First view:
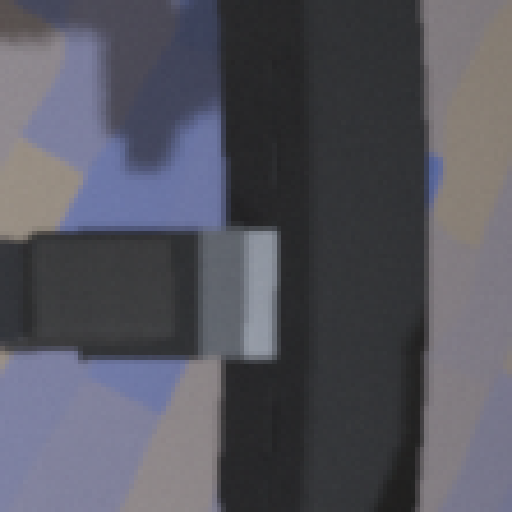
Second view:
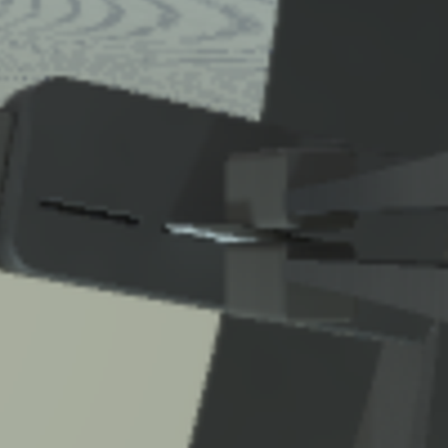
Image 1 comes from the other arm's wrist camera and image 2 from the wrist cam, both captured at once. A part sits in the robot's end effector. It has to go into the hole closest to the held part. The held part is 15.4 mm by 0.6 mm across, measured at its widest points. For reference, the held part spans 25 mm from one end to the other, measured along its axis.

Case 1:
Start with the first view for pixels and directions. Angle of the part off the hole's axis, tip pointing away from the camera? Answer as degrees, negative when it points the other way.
0
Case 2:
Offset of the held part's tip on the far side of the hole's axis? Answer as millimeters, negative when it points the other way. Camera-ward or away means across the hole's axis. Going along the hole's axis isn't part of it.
0
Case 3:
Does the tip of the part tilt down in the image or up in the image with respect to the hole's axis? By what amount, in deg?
0 degrees
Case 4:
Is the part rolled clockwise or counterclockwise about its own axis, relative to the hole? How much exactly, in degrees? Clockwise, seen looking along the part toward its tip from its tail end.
0 degrees
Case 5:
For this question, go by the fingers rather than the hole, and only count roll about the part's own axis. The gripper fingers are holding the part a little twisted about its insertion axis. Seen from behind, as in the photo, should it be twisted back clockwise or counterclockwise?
Counterclockwise
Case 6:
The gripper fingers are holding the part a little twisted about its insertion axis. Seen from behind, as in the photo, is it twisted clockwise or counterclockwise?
Clockwise
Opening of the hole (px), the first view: [275, 291]
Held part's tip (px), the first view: [274, 293]
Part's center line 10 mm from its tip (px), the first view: [199, 294]
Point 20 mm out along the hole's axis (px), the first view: [123, 292]
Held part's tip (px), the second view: [210, 235]
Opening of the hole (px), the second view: [210, 236]
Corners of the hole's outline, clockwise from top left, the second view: [165, 223], [256, 241], [254, 248], [164, 230]
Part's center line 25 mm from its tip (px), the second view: [289, 235]
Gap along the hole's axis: 0 mm
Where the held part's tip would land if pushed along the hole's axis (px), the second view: [209, 235]
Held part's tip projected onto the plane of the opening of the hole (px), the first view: [275, 293]
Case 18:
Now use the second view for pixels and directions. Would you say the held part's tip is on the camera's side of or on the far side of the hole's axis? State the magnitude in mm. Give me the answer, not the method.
0 mm
